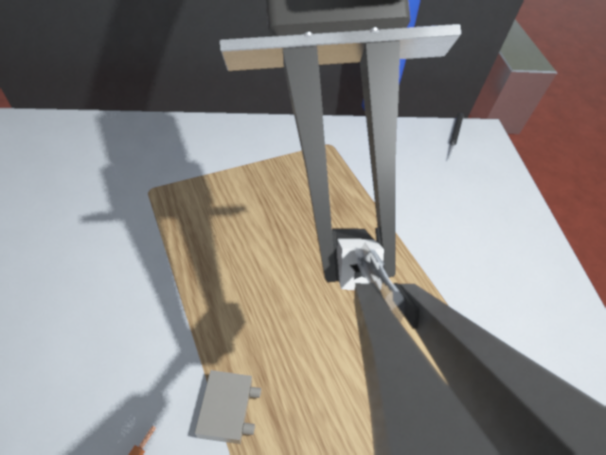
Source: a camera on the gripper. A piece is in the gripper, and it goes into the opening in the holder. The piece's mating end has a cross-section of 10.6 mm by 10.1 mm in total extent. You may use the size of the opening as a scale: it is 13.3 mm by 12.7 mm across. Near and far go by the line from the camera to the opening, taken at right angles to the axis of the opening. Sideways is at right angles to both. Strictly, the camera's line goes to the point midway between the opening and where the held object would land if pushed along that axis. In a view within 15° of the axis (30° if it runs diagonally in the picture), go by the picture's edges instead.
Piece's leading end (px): (364, 252)
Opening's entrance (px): (362, 269)
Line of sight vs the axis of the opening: 19°
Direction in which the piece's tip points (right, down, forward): [0.00, -0.22, 0.98]
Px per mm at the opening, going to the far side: 2.0
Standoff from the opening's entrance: 1.6 mm
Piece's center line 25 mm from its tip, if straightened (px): (373, 266)
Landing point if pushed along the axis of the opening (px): (363, 251)
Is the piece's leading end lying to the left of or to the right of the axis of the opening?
Right
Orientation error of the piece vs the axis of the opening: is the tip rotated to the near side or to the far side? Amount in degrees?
Near side, 1°
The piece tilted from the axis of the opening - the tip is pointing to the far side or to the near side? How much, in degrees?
Near side, 1°
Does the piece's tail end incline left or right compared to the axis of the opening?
Left
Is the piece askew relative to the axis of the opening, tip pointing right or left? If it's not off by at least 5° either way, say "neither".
neither
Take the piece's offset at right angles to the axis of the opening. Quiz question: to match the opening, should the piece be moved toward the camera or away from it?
Away from it
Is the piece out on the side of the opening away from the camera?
No
